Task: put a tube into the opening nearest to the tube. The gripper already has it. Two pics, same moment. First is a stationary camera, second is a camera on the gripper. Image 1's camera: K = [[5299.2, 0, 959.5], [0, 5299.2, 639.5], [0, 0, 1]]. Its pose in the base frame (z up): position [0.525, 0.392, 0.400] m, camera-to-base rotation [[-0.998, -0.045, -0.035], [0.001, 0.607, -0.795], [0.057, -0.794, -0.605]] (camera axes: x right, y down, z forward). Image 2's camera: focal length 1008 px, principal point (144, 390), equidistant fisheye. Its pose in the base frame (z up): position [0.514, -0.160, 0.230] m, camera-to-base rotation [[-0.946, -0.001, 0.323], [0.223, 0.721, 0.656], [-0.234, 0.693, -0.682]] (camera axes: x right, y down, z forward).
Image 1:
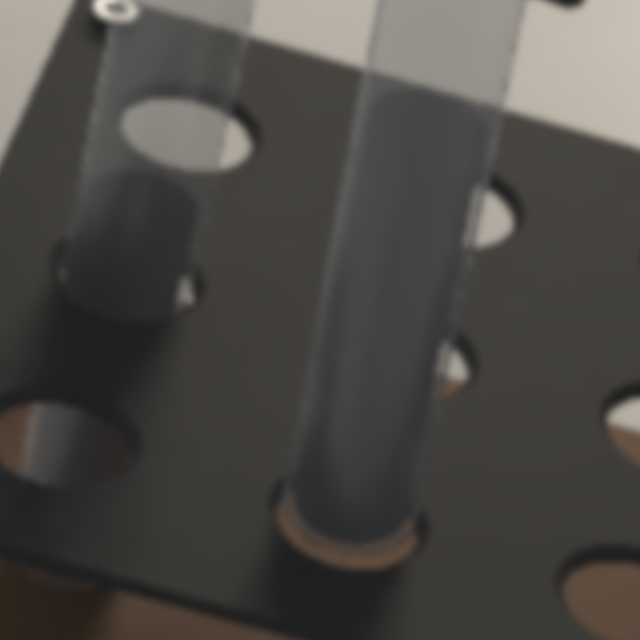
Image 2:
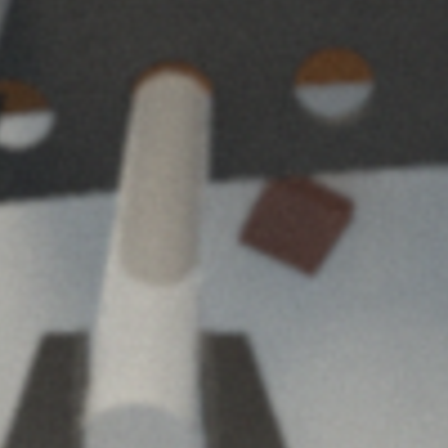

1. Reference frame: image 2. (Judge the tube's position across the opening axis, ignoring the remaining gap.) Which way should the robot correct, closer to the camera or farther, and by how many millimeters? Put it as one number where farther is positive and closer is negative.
-1.1 mm
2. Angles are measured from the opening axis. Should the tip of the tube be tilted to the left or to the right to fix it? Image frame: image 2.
The tip should be tilted to the left.
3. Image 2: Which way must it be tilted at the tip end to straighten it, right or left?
left
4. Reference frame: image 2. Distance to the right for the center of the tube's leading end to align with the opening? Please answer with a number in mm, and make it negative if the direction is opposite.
-0.1
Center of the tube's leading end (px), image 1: (347, 519)
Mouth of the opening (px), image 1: (349, 516)
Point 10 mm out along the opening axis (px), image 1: (367, 444)
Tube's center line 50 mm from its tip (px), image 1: (424, 135)
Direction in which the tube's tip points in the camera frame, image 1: [-0.23, 0.77, 0.59]
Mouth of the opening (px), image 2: (172, 99)
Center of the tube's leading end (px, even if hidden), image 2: (172, 104)
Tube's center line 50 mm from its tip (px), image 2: (158, 249)
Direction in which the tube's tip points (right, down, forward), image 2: [0.07, -0.68, 0.73]
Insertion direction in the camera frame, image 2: [0.02, -0.69, 0.72]
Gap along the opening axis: 0.4 mm
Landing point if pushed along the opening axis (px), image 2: (172, 103)
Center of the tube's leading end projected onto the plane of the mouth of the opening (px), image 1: (346, 522)
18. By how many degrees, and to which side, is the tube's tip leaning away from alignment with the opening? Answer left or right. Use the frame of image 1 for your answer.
2 degrees, right
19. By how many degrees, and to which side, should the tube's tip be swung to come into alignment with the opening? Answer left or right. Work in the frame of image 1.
2 degrees, left
